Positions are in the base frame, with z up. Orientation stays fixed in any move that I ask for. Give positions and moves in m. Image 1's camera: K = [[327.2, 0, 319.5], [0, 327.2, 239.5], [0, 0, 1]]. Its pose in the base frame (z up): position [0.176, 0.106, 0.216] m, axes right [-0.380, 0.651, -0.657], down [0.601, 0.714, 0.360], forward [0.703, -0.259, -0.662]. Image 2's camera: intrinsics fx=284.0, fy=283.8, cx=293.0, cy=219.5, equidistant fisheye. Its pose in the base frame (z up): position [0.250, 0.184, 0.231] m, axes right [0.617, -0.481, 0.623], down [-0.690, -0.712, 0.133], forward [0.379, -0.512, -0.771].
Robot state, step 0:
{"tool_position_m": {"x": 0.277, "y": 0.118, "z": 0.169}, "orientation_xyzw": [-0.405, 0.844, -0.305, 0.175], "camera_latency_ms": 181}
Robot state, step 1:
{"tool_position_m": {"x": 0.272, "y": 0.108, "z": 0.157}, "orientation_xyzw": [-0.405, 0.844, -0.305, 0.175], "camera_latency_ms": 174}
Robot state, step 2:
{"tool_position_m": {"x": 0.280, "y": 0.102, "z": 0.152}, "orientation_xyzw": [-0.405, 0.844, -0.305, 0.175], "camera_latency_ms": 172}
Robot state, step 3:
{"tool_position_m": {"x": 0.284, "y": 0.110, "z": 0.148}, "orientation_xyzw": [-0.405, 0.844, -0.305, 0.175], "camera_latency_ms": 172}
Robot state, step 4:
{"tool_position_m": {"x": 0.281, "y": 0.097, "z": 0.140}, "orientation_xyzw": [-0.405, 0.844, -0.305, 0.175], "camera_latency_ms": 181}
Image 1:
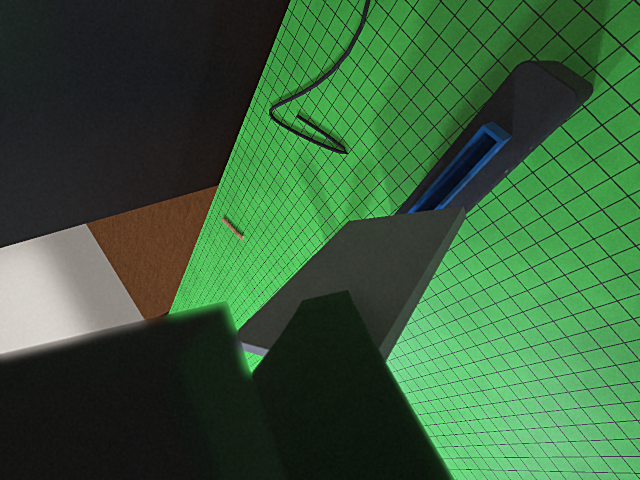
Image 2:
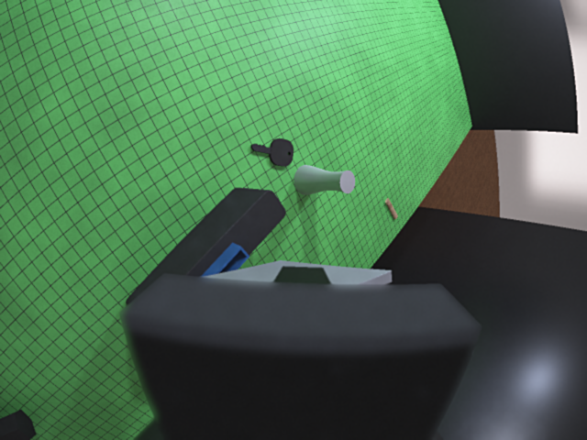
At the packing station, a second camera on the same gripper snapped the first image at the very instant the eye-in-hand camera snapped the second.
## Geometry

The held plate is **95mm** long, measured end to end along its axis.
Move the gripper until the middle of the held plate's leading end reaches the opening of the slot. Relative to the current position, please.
{"x": -0.021, "y": 0.005, "z": -0.005}
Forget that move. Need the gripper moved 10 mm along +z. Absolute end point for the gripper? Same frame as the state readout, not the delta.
{"x": 0.281, "y": 0.097, "z": 0.150}
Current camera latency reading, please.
181 ms
